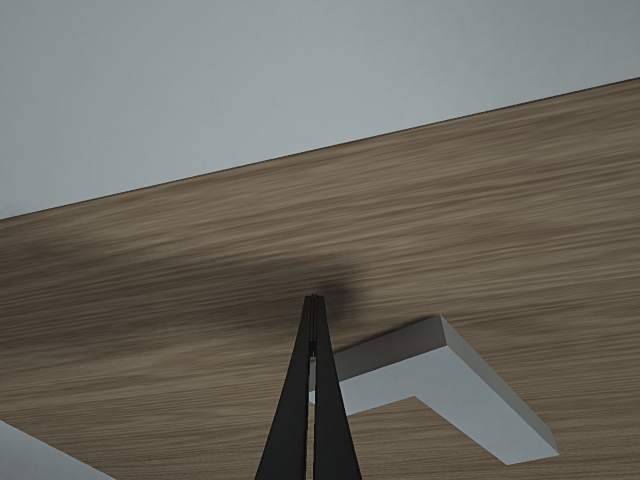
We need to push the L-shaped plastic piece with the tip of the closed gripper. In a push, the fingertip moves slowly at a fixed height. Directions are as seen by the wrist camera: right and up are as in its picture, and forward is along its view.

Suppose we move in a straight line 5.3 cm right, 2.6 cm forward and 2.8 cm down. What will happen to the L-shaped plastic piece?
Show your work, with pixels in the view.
The push goes from [314, 302] to [445, 361].
In the view, it goes mostly right.
The center of mass is at [453, 399].
The push's line passes above the center of mass.
Pushing right, above the center of mass, turns it clockwise.
Answer: It slides, and turns clockwise by about 5° (seen from above).

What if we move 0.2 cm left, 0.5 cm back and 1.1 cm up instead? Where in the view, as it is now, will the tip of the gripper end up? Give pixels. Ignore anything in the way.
[309, 270]

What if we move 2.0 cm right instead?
[371, 302]
